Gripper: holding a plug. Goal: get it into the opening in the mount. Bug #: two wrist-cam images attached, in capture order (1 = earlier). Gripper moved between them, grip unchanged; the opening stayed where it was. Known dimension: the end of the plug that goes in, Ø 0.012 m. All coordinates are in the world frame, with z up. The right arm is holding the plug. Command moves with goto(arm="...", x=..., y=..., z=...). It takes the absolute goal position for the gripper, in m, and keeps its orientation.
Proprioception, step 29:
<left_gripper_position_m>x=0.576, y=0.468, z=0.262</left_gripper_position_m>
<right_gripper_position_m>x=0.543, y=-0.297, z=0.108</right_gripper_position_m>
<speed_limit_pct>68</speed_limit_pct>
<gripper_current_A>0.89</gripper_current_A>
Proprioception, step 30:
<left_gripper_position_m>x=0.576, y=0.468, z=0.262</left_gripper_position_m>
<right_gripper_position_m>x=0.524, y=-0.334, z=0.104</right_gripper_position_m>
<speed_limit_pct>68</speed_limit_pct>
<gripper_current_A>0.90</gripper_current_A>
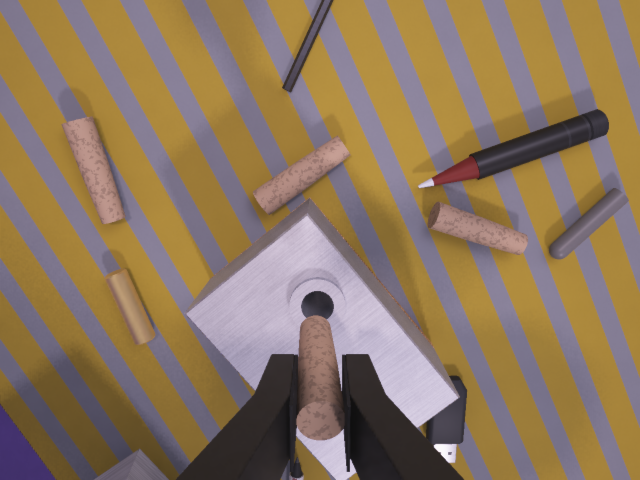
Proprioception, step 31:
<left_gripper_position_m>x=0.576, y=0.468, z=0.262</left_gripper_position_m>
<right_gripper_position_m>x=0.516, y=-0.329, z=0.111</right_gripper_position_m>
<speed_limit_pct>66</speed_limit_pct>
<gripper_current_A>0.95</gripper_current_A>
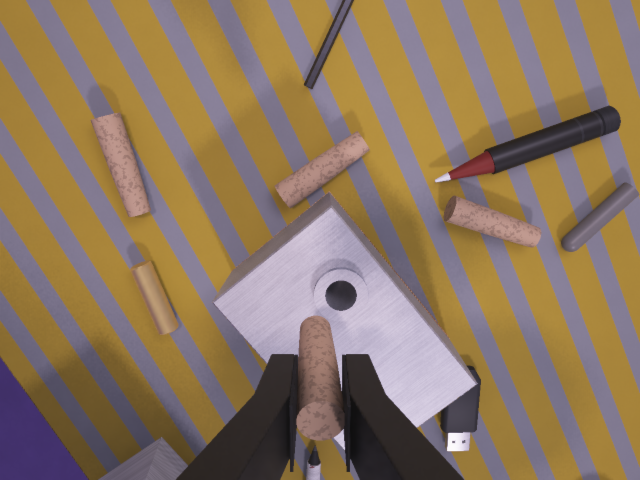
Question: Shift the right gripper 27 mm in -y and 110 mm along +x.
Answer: goto(arm="right", x=0.626, y=-0.356, z=0.111)
